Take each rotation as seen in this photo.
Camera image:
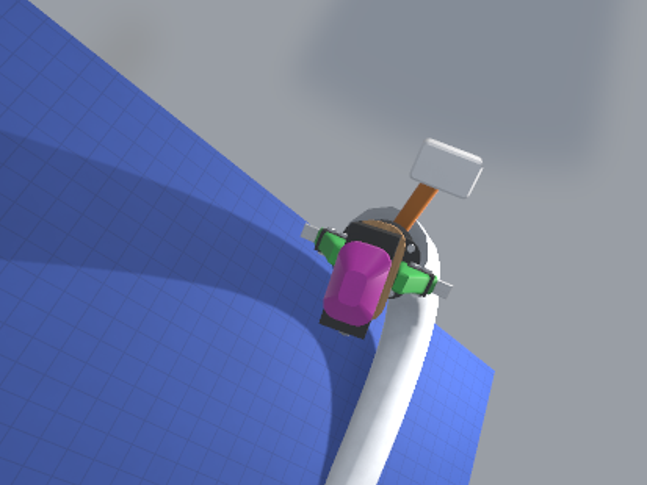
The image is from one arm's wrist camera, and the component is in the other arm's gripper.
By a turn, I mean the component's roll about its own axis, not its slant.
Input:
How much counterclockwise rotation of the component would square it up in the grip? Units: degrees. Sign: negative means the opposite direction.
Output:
-5
